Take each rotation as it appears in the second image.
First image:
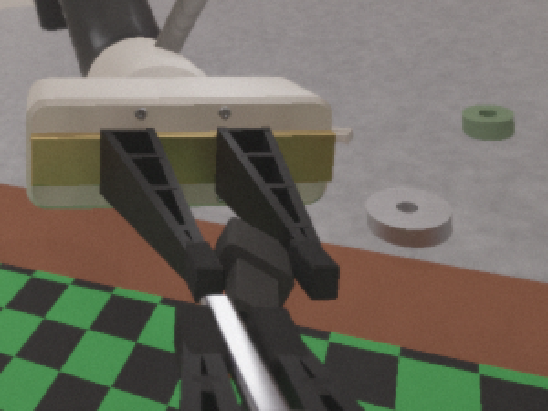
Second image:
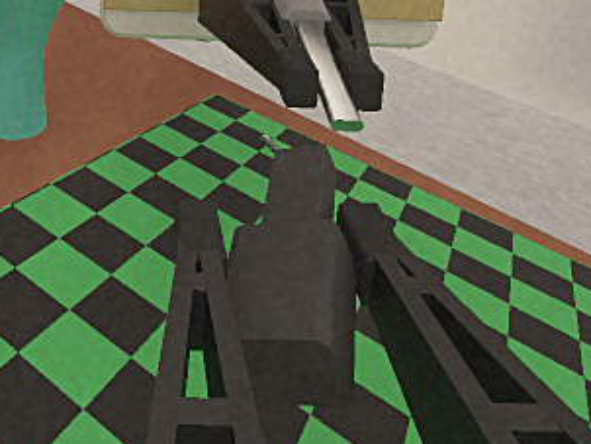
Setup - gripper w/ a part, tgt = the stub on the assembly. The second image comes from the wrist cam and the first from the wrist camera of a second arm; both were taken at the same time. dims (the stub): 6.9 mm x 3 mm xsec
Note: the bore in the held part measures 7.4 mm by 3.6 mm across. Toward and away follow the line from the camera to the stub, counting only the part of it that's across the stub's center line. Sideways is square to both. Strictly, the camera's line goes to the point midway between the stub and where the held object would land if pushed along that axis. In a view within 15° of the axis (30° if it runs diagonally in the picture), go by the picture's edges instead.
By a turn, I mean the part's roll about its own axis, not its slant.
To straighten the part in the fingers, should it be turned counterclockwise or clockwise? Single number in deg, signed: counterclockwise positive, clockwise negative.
-26
